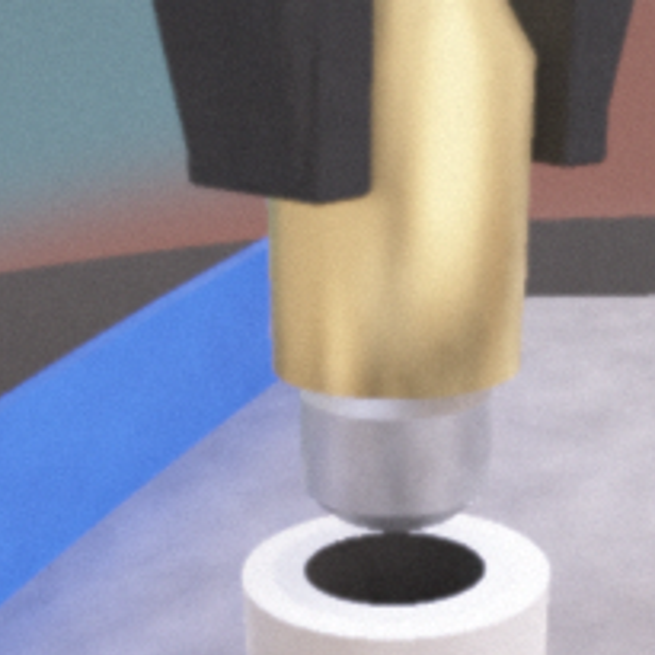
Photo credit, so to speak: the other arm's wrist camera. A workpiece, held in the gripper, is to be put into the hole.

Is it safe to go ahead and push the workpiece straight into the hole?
Yes. It's lined up and straight, so slide it straight in.
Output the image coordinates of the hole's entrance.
[395, 567]
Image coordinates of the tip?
[395, 506]
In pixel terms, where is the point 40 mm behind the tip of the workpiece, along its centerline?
[400, 71]
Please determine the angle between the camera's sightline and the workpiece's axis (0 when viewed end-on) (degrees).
67°
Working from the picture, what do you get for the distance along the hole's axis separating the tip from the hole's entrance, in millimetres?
6 mm
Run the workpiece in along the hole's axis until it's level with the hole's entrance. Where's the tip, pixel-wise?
[396, 567]
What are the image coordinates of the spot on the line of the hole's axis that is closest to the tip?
[395, 506]
